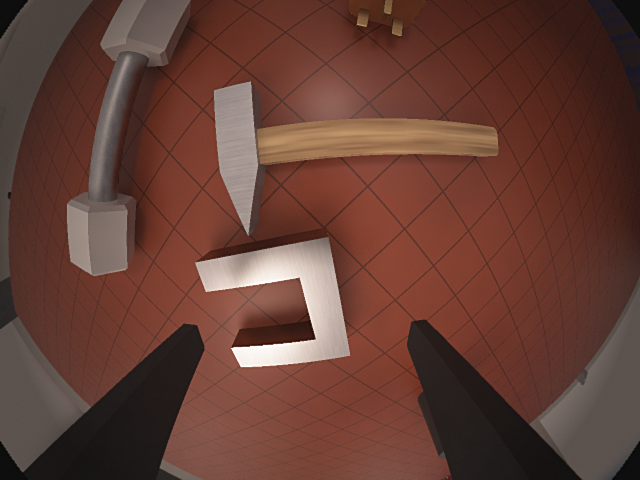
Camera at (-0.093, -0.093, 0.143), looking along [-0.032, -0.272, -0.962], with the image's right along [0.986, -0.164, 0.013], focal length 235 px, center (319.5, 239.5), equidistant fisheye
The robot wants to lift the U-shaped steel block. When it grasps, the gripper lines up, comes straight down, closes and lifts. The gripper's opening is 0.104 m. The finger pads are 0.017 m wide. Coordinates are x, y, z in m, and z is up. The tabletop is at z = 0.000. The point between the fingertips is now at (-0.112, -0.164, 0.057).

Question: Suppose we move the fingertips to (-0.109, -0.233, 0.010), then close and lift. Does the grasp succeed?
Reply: No.

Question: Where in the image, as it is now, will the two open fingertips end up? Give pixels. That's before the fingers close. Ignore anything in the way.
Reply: (262, 366) and (391, 360)

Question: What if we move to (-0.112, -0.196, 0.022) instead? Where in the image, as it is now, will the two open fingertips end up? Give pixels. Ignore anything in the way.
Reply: (238, 342) and (391, 338)

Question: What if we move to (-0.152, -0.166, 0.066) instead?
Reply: (143, 347) and (330, 364)

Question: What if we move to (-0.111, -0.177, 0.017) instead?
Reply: (233, 314) and (390, 310)

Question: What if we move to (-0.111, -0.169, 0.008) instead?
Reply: (233, 298) and (385, 294)

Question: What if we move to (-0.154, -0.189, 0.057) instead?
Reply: (165, 365) and (331, 380)

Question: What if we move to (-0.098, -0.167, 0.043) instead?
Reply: (235, 324) and (424, 315)
